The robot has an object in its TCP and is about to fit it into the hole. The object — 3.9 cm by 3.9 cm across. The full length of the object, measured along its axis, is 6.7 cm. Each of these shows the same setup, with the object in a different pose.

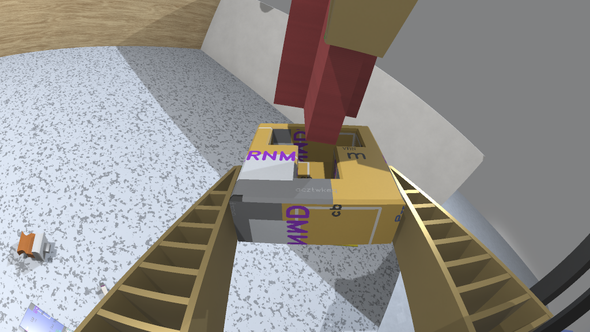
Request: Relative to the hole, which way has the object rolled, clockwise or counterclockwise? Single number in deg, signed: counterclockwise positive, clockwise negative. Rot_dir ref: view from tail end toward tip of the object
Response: 3
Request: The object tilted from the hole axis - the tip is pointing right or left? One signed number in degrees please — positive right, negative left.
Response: -11
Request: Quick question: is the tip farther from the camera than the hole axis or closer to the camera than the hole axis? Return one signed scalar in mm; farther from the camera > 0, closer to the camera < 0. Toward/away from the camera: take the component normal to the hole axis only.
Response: 5.3
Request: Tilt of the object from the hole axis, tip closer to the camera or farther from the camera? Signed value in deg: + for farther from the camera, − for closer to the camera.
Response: 7
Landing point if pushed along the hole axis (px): (315, 142)

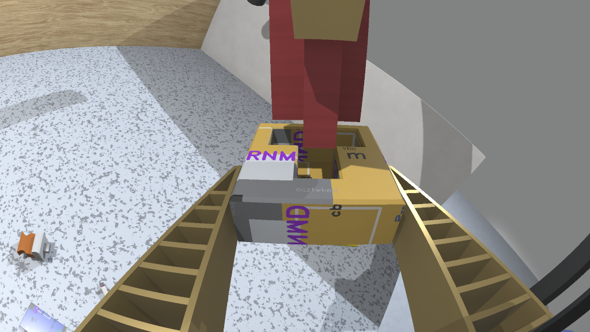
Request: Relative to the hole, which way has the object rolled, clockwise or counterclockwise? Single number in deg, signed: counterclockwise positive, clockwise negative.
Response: 0
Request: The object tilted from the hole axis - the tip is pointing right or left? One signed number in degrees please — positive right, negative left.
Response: 0
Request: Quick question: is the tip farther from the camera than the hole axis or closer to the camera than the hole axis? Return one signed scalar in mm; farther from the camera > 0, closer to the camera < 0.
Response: -0.2
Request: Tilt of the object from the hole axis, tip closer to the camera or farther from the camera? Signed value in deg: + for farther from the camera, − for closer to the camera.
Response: 0
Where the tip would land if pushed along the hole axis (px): (316, 148)

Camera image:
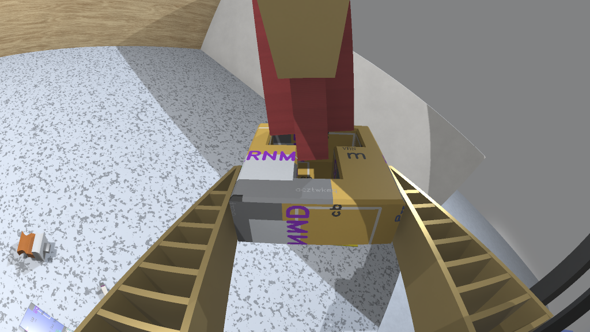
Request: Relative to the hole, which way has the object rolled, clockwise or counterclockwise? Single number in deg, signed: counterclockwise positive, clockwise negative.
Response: 0
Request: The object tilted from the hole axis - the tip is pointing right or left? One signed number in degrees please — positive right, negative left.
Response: 5
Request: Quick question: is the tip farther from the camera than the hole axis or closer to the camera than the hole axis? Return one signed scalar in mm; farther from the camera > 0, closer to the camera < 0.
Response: 1.6
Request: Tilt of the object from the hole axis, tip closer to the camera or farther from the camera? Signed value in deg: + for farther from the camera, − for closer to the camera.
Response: -2
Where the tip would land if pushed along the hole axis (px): (311, 146)
